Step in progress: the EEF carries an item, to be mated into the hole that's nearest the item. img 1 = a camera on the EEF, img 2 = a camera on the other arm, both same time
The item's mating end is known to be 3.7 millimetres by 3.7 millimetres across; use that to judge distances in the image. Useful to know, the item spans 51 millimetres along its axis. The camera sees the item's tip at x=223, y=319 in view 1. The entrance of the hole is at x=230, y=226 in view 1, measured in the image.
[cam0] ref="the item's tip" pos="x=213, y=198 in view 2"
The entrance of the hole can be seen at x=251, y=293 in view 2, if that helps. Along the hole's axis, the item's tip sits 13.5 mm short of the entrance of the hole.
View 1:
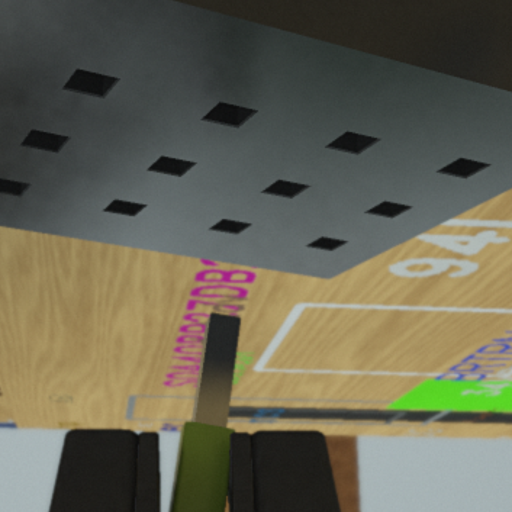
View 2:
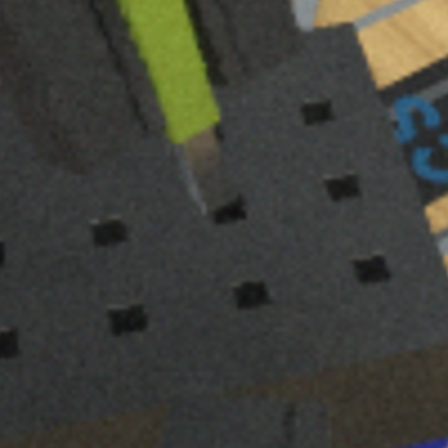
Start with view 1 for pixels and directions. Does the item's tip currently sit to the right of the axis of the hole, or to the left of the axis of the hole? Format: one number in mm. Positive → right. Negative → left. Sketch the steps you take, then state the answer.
Tip at x=223, y=319, hole at x=230, y=226
Gap along the axis ≈ 13.5 mm
Pushed straight in, it lands at x=222, y=213
Its miss has a component of 7.4 px left
Scale that way ≈ 8.02 px/mm
Offset = 7.4 / 8.02 = 0.9 mm
=> -0.9
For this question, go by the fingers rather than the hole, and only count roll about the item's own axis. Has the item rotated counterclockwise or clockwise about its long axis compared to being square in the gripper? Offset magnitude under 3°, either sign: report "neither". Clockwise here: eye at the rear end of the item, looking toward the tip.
Clockwise
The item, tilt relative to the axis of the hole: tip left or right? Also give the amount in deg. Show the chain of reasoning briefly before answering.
Tip at x=223, y=319
20 mm back along its center line: x=199, y=487
If it were straight, that would be at x=224, y=491
The difference has a component of 24.5 px left
At about 8.96 px/mm, that's 24.5 / 8.96 = 2.7 mm
Its rear end leans asin(2.7 / 20) = 8° that way, so its tip points right
=> Right, 8°
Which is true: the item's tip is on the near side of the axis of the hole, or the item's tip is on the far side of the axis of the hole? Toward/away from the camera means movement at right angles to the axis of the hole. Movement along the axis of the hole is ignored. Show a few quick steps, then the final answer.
View 1: tip at x=223, y=319, hole at x=230, y=226
View 2: tip at x=213, y=198, hole at x=251, y=293
Let g be the gap along the axis, d the offset away from view 1's camera, and s the offset to the right in view 1
s ≈ -0.9 mm
In view 1 it looks 11.0 mm out along the axis: 0.93 g + 0.36 d = 11.0
In view 2 it looks 10.9 mm out along the axis: 0.63 g - 0.62 d + 0.46 s = 10.9
Solving: g = 13.6 mm, d = -4.5 mm
=> Near side
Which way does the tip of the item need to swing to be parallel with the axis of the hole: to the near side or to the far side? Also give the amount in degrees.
Near side, 4°
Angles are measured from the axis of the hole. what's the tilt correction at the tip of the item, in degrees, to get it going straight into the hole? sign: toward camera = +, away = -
+4°
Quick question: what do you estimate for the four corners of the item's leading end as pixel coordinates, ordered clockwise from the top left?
x=210, y=311, x=241, y=317, x=235, y=326, x=206, y=321
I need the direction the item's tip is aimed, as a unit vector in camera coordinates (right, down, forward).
[0.15, -0.92, 0.37]
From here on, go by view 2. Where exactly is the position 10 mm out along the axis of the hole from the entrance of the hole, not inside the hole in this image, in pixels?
x=247, y=237
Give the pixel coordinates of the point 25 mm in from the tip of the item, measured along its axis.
x=162, y=43
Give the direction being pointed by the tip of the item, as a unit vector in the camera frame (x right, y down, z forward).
[0.12, 0.67, 0.74]
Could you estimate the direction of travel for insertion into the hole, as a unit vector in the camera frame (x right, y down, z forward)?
[-0.03, 0.70, 0.71]
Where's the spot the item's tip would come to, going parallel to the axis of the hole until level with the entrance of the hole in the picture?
x=220, y=275
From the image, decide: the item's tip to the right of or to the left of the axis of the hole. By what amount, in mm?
Left, 3.4 mm
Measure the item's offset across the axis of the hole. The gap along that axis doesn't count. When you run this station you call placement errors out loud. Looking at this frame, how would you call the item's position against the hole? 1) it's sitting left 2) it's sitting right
1
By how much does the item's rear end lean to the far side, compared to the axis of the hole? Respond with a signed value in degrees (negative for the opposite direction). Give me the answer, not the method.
-1
